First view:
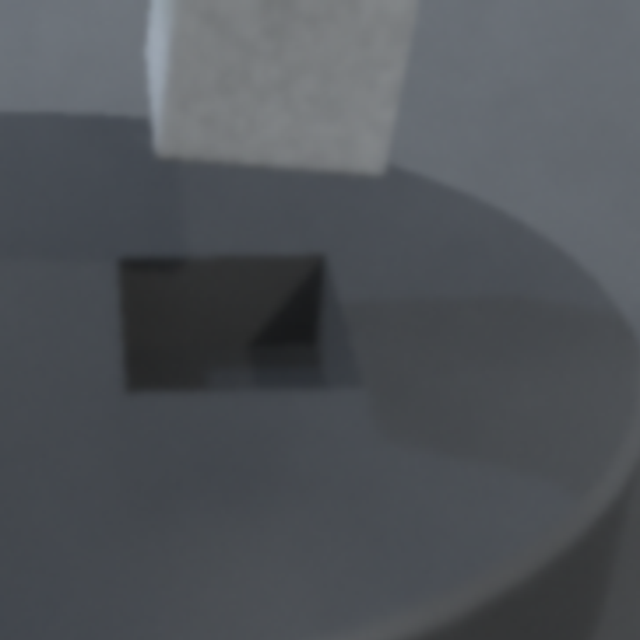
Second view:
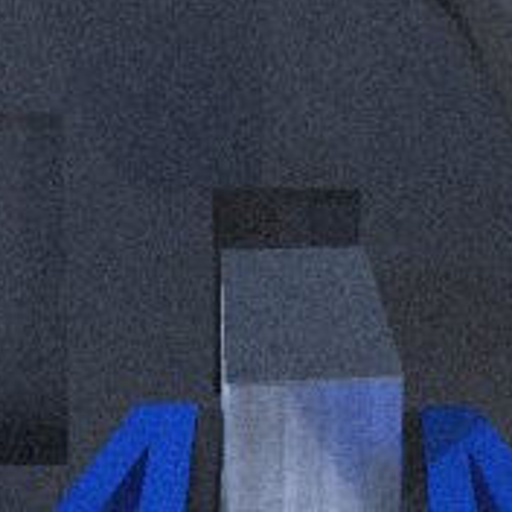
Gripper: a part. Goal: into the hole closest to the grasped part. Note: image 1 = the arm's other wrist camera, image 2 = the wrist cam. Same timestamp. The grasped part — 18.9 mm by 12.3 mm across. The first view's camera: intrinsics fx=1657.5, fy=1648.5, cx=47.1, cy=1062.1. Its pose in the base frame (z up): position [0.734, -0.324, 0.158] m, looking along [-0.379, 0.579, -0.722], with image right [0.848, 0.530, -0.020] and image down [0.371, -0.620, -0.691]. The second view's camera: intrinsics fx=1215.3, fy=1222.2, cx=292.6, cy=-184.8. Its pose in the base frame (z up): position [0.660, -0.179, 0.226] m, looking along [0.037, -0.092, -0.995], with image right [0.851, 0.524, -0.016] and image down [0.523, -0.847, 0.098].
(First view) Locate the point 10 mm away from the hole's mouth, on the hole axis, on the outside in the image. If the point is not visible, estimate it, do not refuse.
[242, 145]

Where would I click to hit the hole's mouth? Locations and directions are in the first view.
[232, 318]

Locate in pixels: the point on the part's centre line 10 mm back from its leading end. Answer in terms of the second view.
[302, 422]

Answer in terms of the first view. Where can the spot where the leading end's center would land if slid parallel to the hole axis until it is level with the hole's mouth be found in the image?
[243, 315]

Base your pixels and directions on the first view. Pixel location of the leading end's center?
[256, 114]

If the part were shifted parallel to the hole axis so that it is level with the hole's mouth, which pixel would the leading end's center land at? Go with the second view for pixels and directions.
[294, 288]

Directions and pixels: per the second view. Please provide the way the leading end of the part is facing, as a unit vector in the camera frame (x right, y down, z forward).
[-0.08, -0.09, 0.99]

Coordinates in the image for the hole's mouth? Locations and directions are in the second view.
[286, 293]

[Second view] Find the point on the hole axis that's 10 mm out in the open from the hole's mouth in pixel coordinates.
[284, 349]

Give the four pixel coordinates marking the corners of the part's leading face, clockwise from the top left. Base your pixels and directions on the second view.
[220, 249], [364, 244], [362, 455], [220, 461]

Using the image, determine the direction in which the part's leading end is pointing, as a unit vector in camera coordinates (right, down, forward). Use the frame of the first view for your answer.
[-0.07, 0.69, 0.72]

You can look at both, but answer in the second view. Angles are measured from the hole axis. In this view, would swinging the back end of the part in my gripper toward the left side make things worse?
No

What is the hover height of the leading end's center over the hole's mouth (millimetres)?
11.5

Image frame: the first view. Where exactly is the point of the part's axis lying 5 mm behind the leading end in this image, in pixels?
[270, 15]

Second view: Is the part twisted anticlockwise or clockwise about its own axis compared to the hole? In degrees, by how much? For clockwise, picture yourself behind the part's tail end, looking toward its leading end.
0°

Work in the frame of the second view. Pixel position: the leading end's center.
[292, 353]
